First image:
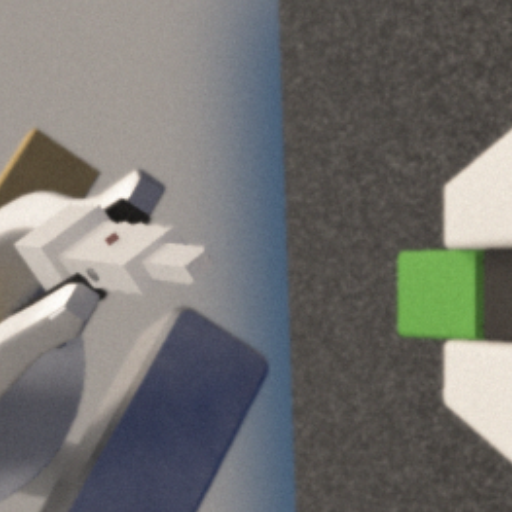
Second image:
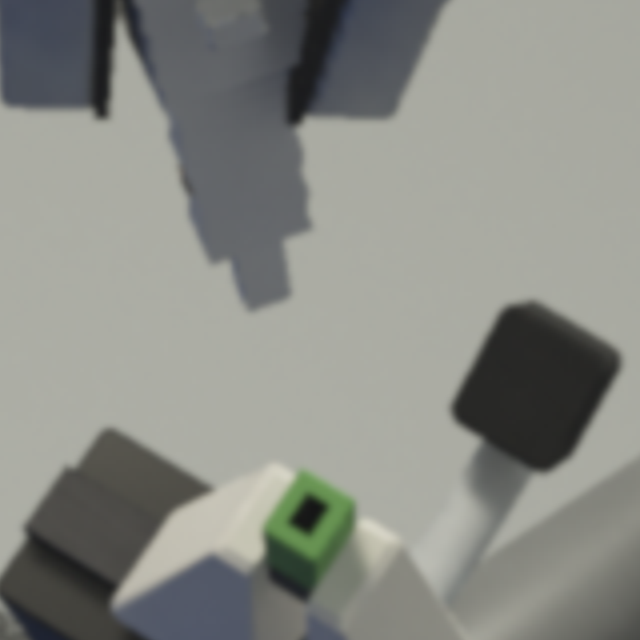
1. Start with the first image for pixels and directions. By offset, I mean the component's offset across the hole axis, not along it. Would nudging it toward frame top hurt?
Yes

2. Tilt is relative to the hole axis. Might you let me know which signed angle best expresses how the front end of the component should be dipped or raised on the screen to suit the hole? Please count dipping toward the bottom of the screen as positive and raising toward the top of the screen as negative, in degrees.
-4°

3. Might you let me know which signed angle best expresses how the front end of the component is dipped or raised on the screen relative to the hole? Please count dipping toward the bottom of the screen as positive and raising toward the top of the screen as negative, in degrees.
+4°

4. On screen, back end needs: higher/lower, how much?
Lower, 4°
